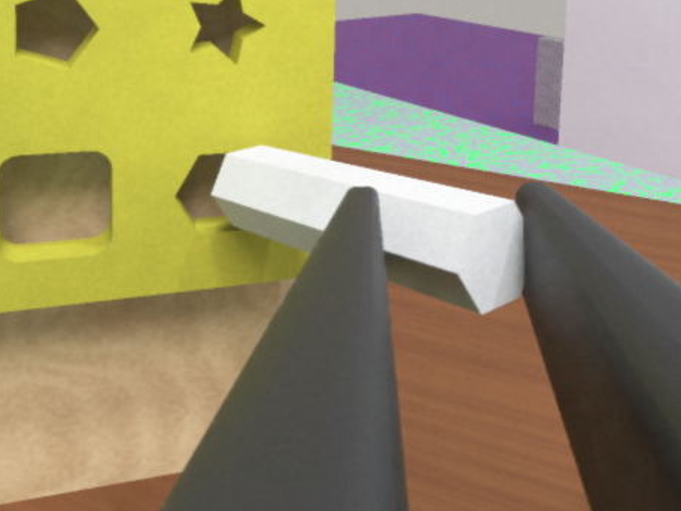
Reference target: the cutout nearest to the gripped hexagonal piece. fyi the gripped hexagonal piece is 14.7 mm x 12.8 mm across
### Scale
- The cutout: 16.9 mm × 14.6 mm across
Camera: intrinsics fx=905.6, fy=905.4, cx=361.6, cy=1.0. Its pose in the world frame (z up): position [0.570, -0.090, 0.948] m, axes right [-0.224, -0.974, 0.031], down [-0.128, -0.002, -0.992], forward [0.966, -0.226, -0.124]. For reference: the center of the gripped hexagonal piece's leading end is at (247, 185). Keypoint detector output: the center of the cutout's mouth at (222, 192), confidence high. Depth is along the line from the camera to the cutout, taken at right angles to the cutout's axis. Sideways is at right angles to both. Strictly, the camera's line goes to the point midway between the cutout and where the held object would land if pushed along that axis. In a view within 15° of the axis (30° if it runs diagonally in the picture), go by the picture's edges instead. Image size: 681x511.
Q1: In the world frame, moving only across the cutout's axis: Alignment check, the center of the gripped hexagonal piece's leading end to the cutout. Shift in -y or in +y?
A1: +y

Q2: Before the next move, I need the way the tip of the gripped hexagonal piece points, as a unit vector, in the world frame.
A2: [0.89, 0.45, -0.12]

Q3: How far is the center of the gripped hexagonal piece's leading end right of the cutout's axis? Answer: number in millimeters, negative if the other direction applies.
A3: 4.4

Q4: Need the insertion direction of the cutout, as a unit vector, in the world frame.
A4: [0.99, 0.10, 0.00]

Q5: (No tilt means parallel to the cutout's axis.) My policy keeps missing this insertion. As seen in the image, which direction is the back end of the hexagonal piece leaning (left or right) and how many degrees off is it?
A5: Right, 21 degrees

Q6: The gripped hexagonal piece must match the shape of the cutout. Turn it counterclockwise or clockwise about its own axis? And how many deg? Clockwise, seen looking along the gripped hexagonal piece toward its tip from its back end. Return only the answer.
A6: clockwise, 4°

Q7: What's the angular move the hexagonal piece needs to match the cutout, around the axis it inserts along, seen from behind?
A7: 4 degrees clockwise

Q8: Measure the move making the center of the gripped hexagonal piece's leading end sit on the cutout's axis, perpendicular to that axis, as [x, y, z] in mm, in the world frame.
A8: [-0.4, 3.9, -2.1]

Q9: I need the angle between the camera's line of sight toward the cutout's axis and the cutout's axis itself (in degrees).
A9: 22°

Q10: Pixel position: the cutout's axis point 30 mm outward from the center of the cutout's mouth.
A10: (258, 258)

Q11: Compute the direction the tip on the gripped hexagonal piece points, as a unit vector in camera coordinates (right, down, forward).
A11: [-0.64, 0.00, 0.77]

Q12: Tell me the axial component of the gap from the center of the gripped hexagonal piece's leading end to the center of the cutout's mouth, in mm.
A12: 2.8 mm

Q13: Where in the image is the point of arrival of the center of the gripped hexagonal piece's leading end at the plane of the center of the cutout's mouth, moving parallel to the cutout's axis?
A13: (244, 180)
